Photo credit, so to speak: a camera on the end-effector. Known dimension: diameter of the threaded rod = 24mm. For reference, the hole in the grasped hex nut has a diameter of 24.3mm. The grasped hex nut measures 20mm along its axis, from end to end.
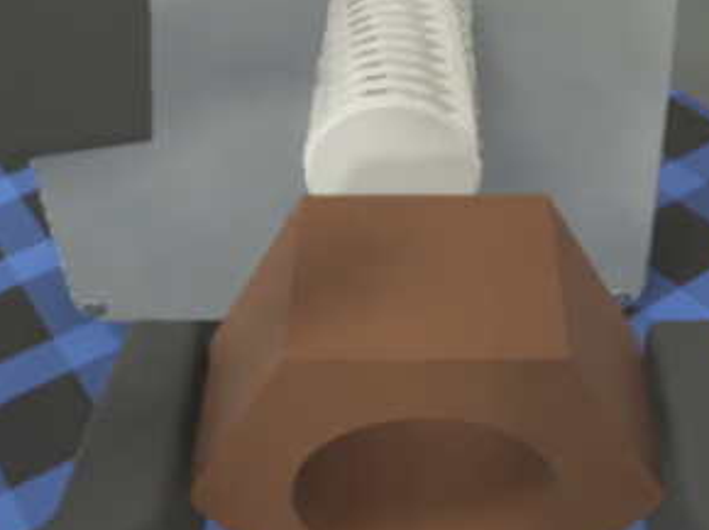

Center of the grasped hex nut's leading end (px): x=425, y=337
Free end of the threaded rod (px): x=392, y=177
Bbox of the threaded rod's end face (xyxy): [309, 106, 474, 242]
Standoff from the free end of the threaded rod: 34.9 mm
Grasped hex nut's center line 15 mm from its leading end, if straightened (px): x=425, y=448
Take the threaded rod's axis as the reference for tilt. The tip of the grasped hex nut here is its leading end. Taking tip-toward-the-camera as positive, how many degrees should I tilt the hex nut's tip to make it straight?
-3 degrees
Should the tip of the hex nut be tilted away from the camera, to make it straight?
Yes
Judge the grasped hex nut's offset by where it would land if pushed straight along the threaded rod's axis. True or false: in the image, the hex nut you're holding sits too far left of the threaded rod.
False
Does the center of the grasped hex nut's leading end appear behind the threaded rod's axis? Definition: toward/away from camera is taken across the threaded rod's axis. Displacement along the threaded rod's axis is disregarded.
No
